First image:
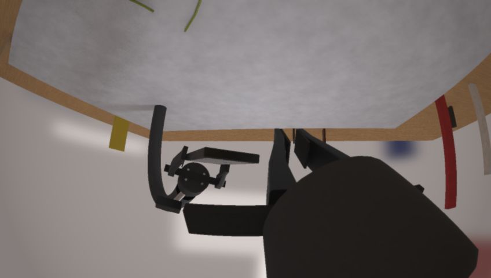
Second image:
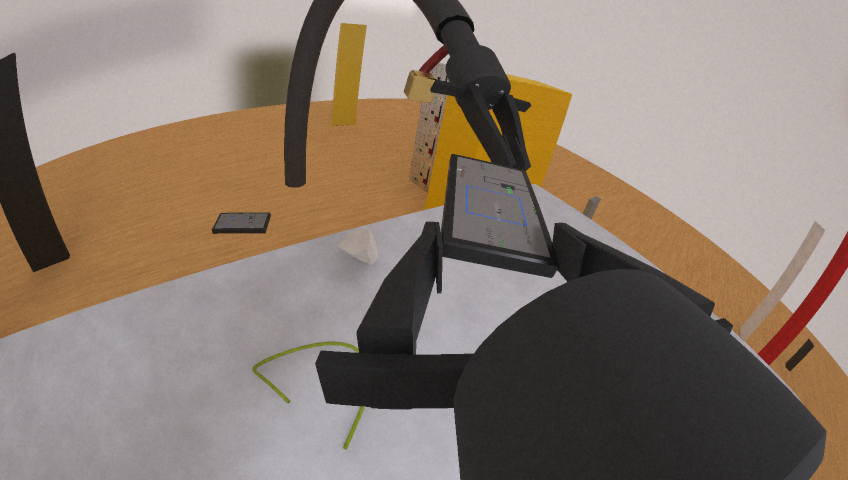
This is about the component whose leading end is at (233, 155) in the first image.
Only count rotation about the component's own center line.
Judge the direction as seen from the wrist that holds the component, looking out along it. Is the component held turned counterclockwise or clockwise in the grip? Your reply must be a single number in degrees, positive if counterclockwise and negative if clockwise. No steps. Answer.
-9
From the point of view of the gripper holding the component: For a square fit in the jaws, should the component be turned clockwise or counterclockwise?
Counterclockwise
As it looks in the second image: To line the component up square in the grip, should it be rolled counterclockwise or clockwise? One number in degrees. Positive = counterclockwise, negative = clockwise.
9
